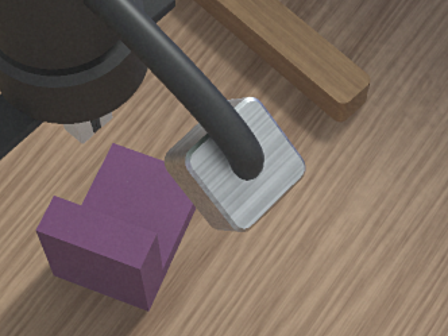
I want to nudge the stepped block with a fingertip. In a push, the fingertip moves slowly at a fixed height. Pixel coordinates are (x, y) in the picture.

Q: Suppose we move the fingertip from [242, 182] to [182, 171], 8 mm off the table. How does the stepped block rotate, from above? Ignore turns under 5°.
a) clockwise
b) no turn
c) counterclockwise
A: c
